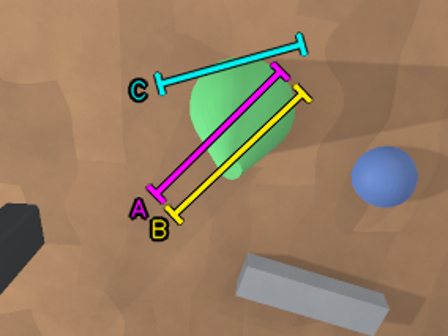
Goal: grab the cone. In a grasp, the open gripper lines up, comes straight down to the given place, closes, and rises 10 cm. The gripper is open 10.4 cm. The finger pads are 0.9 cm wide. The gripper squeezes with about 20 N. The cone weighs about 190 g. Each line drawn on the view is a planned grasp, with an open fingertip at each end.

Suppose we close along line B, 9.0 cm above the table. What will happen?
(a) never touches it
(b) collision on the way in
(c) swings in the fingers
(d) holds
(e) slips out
d
